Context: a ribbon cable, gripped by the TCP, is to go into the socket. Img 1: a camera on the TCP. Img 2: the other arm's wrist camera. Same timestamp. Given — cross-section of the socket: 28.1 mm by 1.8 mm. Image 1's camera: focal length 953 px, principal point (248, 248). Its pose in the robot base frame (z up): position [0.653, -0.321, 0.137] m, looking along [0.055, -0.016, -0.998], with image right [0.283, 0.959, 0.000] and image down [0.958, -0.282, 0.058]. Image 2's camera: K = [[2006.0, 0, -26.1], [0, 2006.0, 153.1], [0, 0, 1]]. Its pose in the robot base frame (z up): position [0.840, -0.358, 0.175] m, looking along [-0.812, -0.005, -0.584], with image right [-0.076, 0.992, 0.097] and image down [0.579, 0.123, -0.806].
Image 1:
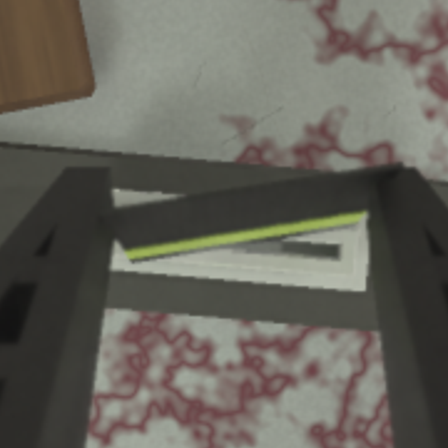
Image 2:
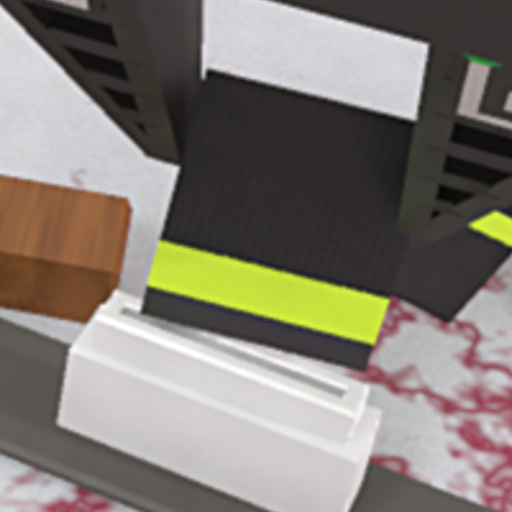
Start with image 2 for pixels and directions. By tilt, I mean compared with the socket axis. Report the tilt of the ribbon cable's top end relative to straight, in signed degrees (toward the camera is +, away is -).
-11°
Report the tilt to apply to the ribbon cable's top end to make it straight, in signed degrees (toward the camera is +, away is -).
+11°
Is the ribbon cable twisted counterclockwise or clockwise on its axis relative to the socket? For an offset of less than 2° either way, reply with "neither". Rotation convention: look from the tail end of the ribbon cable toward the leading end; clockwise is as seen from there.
Counterclockwise
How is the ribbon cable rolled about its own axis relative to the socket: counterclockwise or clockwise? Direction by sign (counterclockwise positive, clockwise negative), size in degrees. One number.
14
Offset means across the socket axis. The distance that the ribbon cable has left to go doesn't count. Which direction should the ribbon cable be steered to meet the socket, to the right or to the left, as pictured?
It should be steered to the left.
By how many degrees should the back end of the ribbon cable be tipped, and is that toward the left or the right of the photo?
3°, toward the left.
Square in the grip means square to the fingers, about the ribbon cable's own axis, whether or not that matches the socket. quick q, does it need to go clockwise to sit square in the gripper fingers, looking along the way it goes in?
yes
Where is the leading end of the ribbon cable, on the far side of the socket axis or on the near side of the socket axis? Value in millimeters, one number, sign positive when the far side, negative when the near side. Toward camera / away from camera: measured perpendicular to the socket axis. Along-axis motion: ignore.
-0.1
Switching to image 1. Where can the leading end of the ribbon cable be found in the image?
(242, 241)
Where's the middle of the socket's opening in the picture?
(226, 241)
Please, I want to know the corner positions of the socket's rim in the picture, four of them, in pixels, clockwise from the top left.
(113, 224), (340, 244), (339, 259), (112, 239)
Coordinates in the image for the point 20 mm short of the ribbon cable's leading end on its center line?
(248, 212)
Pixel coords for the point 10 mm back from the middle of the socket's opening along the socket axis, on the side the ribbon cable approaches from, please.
(224, 246)
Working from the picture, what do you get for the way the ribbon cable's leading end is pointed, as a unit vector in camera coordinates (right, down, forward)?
[-0.03, 0.14, 0.99]
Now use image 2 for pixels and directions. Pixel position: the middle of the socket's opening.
(231, 349)
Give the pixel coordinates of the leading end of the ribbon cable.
(251, 341)
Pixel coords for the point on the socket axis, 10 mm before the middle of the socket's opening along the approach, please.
(246, 284)
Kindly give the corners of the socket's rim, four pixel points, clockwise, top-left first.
(125, 304), (347, 387), (342, 396), (120, 312)
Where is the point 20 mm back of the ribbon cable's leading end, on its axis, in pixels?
(296, 193)
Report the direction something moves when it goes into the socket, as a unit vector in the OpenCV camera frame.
[-0.10, 0.81, 0.58]
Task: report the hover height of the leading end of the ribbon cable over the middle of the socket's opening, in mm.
2.0
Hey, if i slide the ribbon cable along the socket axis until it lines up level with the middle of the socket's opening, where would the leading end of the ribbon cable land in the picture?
(248, 354)
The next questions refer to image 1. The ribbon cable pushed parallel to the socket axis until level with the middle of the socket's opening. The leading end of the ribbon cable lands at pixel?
(242, 241)
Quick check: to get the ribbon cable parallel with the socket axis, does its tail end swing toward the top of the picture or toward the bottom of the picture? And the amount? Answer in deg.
11° down
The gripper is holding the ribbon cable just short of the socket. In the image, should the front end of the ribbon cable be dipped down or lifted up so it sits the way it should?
up
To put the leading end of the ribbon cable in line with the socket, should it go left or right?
Left
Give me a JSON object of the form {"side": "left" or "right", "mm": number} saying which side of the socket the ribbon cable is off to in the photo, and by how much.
{"side": "right", "mm": 2.0}
